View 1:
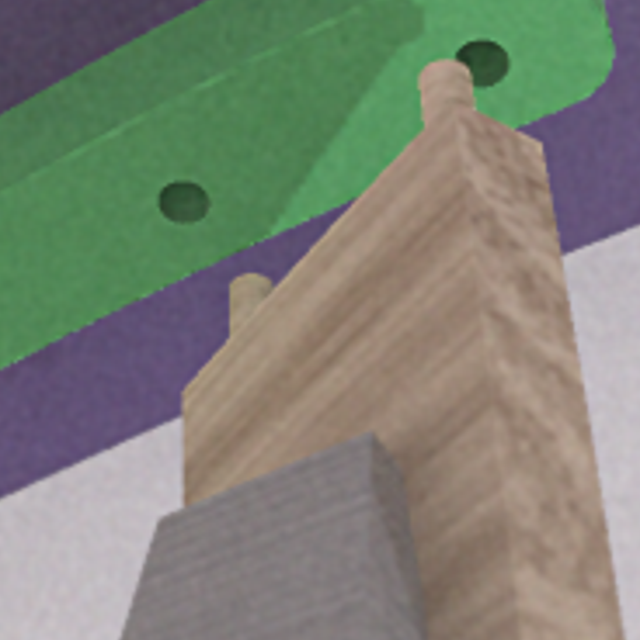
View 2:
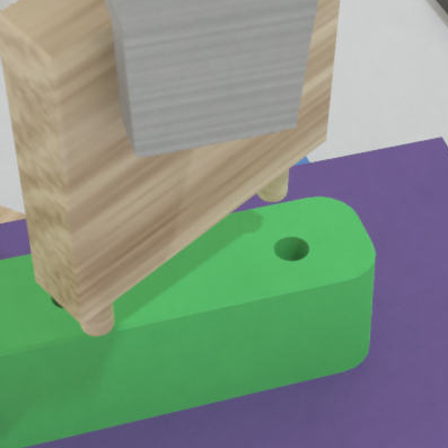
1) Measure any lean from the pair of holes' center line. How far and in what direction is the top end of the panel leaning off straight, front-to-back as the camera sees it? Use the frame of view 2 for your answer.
12° toward the camera

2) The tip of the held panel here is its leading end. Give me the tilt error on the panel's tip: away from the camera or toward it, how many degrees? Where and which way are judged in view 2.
Away from the camera, 12°

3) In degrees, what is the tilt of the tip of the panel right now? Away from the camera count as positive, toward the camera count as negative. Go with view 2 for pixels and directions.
+12°

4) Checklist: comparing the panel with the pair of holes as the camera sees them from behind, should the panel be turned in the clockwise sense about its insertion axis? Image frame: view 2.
Yes

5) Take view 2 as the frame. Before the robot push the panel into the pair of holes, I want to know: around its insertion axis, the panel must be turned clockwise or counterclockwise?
Clockwise

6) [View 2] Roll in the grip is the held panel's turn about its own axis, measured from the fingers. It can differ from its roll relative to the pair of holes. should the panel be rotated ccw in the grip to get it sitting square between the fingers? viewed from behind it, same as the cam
no

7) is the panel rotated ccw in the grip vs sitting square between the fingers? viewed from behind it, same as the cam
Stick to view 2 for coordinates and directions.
yes

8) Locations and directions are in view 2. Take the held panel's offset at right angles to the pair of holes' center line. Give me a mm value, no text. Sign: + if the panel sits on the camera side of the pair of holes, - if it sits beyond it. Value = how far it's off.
2

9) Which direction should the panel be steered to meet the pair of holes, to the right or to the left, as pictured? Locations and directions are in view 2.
It should be steered to the left.

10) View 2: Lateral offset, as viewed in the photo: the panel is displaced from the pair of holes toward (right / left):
Right
